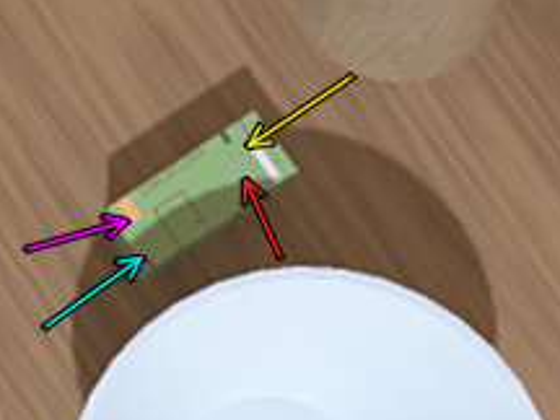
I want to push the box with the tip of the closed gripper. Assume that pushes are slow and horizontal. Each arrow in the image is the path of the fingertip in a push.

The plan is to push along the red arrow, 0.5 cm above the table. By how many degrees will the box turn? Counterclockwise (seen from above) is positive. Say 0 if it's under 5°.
22

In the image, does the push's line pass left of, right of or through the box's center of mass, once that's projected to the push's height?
Right of it

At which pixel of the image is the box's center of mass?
(197, 199)

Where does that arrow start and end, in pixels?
From (280, 256) to (245, 180)
